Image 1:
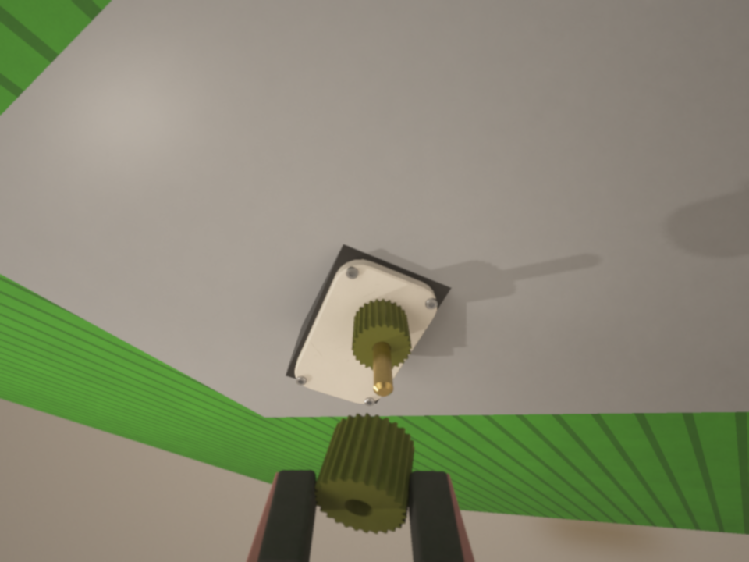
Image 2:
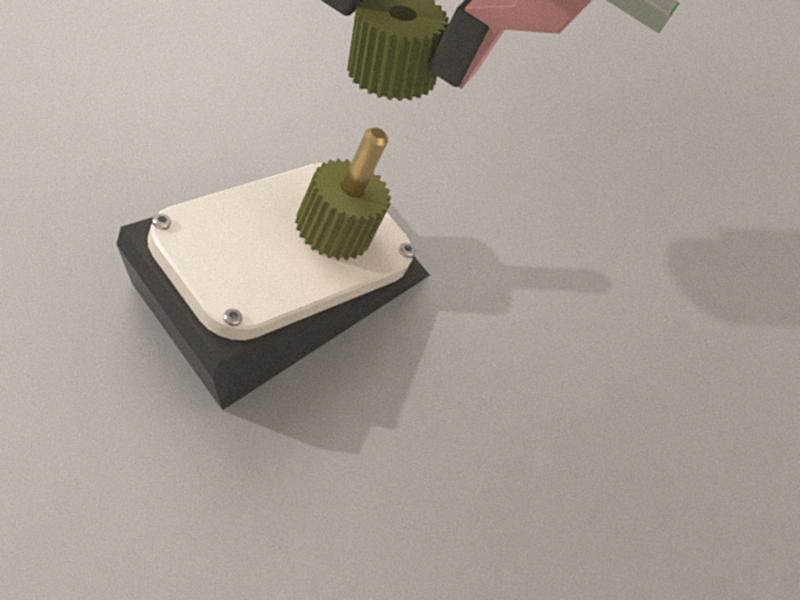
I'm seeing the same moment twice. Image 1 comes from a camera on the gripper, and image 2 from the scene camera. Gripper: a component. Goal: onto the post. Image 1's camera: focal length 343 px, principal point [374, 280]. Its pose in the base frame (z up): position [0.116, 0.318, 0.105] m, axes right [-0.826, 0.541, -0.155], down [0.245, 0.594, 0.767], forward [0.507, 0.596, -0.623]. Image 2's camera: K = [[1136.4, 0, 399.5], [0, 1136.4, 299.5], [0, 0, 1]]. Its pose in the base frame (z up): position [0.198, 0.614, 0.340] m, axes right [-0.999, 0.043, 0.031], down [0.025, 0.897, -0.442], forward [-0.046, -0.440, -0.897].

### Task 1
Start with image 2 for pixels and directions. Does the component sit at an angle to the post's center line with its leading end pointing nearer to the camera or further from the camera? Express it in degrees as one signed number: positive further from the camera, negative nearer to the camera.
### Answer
-1.3
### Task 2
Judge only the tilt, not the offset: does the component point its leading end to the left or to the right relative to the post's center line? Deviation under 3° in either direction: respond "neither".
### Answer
right
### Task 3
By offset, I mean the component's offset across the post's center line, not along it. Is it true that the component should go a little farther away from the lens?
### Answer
No
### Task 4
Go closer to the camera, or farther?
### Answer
Closer.
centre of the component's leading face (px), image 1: [373, 441]
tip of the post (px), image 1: [383, 392]
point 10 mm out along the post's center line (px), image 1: [384, 414]
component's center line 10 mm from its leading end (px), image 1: [366, 471]
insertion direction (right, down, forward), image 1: [-0.01, -0.49, 0.87]
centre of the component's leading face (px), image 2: [391, 74]
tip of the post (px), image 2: [378, 133]
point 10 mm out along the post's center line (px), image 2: [389, 108]
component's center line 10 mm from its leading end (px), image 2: [397, 44]
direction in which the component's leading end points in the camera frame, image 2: [-0.16, 0.70, 0.69]
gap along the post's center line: 20.3 mm
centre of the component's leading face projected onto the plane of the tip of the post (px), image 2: [368, 125]
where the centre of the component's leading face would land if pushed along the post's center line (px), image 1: [373, 391]
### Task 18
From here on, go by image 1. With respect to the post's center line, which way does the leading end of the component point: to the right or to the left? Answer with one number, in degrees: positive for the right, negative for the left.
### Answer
12.1
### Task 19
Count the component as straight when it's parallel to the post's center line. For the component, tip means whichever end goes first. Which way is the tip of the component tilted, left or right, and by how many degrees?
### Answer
Right, 12.1 degrees
